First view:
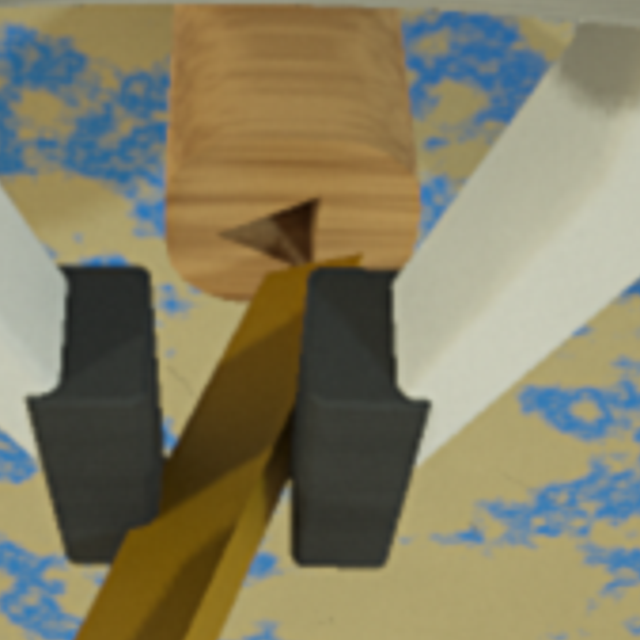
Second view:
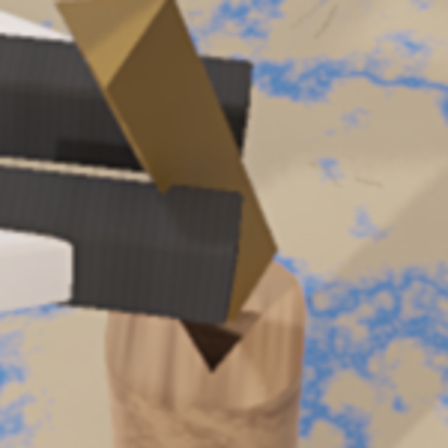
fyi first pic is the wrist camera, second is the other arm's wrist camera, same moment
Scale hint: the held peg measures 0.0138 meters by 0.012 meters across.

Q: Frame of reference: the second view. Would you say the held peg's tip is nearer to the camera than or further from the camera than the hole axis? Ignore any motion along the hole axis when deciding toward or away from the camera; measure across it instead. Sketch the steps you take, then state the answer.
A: The second view: tip at (233, 276), hole at (215, 330)
The first view: tip at (326, 287), hole at (283, 235)
Let g be the gap along the axis, d the offset away from the second view's camera, and s the offset to the right in the second view
s ≈ 2.7 mm
In the second view it looks 8.2 mm out along the axis: 0.63 g + 0.77 d - 0.01 s = 8.2
In the first view it looks 5.3 mm across the axis (right is positive): 1.0 d + 0.01 s = 5.3
Solving: g = 6.6 mm, d = 5.3 mm
Answer: Further
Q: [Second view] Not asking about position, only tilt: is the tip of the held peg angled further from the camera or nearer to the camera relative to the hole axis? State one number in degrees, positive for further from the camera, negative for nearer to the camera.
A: 18
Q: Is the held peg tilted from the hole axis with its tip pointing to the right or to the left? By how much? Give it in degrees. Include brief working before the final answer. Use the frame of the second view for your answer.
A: Tip at (233, 276)
50 mm back along its center line: (157, 121)
If it were straight, that would be at (234, 20)
The difference has a component of 76.4 px to the left
At about 7.95 px/mm, that's 76.4 / 7.95 = 9.6 mm
Its rear end leans asin(9.6 / 50) = 11° that way, so its tip points to the right
Answer: Right, 11 degrees
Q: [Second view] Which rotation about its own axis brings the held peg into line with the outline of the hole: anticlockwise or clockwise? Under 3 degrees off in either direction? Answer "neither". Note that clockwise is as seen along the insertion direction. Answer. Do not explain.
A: neither
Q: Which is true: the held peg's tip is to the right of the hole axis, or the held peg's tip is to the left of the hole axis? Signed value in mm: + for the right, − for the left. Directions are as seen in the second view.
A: 2.7
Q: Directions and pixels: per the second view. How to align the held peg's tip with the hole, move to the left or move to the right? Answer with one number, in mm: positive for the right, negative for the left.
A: -2.7
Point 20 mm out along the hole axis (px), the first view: (285, 360)
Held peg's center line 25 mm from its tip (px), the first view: (264, 419)
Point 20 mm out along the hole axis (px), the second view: (215, 241)
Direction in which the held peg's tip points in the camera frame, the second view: [0.25, 0.33, 0.91]
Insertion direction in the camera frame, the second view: [0.05, 0.61, 0.79]
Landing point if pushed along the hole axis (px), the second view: (233, 304)
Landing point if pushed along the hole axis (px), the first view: (325, 249)
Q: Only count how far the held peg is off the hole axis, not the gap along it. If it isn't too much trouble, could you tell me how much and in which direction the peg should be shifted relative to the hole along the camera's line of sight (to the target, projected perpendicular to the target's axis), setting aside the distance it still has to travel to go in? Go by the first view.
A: 2.7 mm toward the camera
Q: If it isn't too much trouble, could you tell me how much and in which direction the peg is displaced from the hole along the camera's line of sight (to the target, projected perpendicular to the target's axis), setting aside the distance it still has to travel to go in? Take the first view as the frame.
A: 2.7 mm away from the camera
